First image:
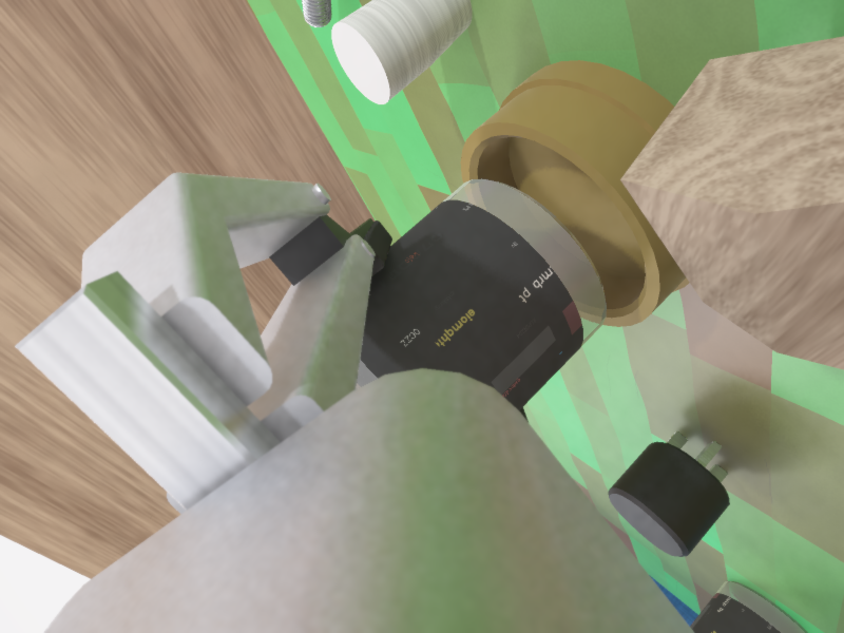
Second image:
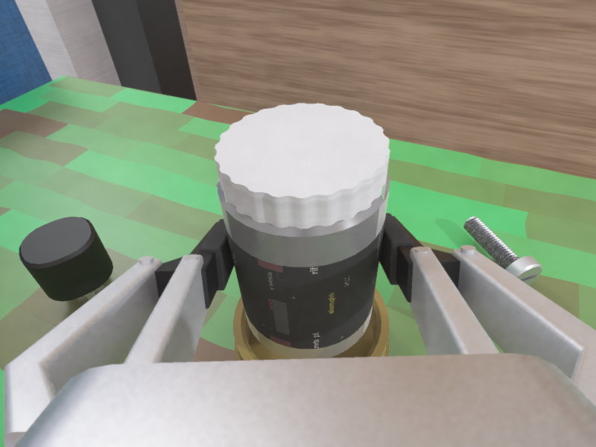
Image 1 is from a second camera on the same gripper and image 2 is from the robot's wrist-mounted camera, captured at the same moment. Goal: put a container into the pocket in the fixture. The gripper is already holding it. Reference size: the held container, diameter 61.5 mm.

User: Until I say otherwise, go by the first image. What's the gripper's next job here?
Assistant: It's lined up and straight, so push it straight in.
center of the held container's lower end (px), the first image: x=529, y=256
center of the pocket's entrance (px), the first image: x=549, y=233
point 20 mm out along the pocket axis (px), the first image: x=506, y=272
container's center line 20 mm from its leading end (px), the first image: x=485, y=298
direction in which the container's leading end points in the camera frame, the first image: [0.72, -0.66, 0.23]
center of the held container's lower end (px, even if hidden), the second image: x=308, y=304
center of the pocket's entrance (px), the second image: x=310, y=316
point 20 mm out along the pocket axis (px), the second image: x=309, y=292
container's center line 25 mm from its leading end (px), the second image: x=306, y=272
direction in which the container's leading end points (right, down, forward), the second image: [0.04, 0.73, 0.68]
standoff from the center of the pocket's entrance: 11.0 mm
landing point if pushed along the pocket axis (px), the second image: x=308, y=317
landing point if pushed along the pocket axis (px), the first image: x=552, y=235

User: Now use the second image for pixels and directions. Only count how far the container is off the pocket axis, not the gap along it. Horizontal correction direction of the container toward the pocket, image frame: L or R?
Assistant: R

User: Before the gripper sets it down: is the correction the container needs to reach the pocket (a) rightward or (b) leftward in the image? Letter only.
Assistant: a
